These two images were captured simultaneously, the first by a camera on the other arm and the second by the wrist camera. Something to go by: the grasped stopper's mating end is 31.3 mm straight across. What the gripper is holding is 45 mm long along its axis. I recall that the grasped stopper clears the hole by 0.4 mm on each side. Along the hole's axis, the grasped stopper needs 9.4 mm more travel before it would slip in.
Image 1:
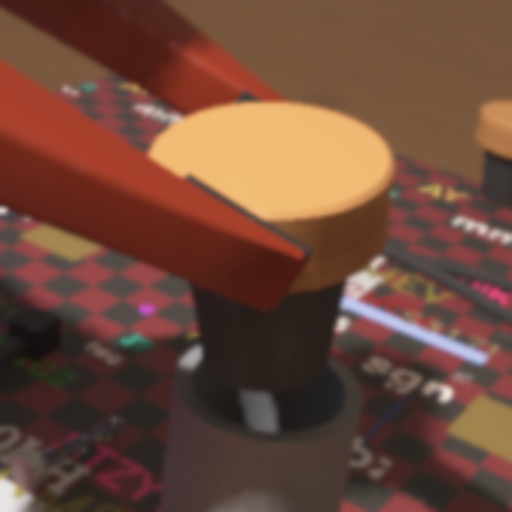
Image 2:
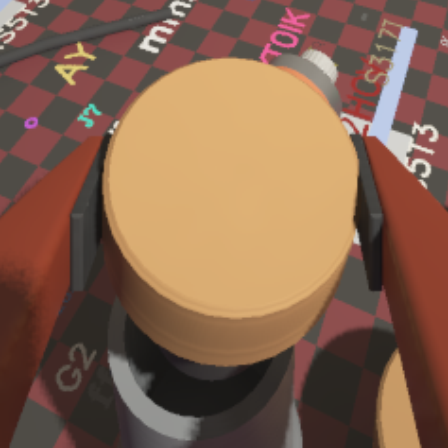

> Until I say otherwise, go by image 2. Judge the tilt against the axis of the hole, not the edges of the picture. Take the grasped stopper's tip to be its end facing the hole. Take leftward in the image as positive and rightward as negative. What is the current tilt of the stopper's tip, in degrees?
6°

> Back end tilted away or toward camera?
toward

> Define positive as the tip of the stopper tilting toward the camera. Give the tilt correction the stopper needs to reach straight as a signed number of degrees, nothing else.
5

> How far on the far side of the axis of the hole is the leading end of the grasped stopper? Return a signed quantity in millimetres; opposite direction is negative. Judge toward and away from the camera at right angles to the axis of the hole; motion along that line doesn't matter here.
-1.8

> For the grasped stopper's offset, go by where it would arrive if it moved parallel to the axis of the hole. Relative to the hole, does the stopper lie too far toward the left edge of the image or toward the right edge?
It lies too far toward the right edge.

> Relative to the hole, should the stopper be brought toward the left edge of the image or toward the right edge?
It should be brought toward the left edge.
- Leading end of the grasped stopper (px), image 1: (265, 351)
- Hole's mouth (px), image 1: (269, 384)
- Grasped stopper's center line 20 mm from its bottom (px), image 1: (268, 268)
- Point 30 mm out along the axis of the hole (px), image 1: (288, 256)
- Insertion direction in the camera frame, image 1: [-0.12, 0.90, 0.42]
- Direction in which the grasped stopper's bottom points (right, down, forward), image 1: [-0.03, 0.86, 0.51]
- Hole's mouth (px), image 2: (202, 319)
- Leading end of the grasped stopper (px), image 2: (213, 299)
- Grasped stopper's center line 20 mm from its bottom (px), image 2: (222, 244)
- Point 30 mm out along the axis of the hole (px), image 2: (196, 225)
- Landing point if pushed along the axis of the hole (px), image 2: (214, 327)
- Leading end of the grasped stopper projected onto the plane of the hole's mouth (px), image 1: (259, 390)

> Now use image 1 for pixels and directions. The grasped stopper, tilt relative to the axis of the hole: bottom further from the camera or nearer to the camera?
Further

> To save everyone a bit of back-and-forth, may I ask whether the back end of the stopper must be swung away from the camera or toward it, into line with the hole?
Away
